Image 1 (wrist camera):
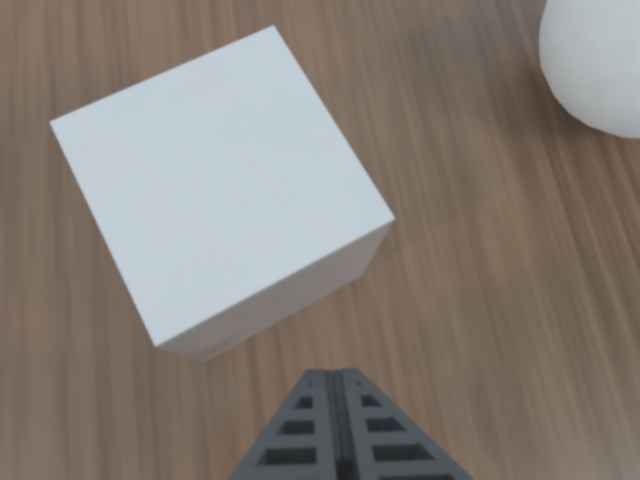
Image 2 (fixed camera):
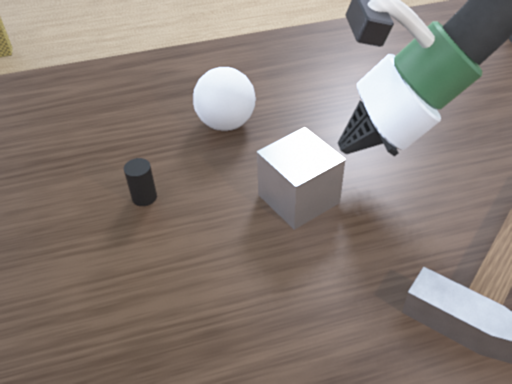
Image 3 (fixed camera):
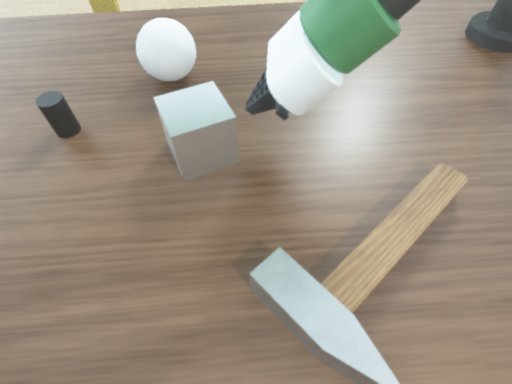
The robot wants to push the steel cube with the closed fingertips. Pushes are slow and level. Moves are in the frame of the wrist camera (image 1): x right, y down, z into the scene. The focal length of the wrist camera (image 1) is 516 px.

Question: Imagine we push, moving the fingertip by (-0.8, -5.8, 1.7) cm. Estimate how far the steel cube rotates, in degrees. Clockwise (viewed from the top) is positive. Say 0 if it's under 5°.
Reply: -32

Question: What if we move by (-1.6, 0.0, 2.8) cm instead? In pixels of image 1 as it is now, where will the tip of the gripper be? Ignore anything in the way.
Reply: (277, 358)

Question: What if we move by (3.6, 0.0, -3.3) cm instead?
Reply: (522, 431)

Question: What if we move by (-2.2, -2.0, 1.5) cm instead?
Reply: (252, 300)

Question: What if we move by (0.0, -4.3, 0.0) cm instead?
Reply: (331, 217)

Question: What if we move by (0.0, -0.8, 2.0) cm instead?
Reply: (330, 337)

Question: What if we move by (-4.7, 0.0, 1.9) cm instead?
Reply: (170, 365)
